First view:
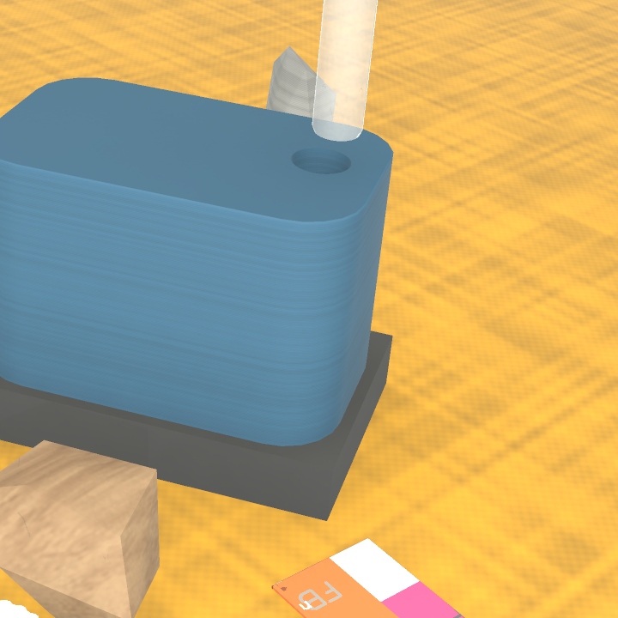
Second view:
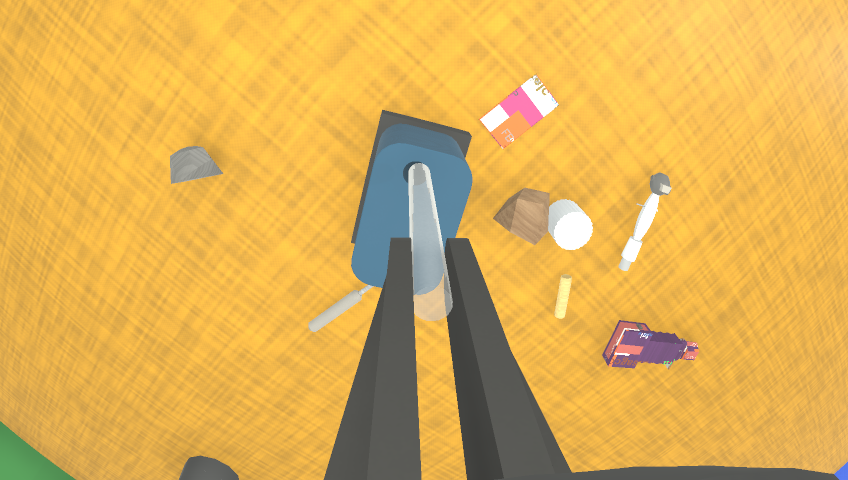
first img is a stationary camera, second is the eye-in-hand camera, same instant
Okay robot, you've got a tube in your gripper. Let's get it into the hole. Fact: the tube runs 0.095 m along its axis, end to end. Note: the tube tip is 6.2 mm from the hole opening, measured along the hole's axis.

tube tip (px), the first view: (336, 131)
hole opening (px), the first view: (321, 160)
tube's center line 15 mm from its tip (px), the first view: (345, 47)
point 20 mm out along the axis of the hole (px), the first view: (332, 51)
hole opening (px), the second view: (415, 173)
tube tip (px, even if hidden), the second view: (419, 172)
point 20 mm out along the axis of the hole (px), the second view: (416, 188)
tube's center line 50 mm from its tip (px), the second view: (423, 221)
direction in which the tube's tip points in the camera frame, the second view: [-0.04, -0.42, 0.91]
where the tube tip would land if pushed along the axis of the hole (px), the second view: (418, 168)
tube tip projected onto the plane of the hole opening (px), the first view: (333, 164)
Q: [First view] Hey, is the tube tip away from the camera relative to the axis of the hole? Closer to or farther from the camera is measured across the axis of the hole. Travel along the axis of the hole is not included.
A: no
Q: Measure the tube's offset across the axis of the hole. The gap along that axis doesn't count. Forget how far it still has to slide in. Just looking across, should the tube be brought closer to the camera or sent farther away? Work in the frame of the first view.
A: farther away
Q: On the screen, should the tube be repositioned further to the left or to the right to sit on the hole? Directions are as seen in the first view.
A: It should be repositioned further to the left.
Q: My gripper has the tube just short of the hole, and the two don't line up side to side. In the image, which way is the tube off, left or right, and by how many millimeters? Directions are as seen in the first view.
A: Right, 2 mm
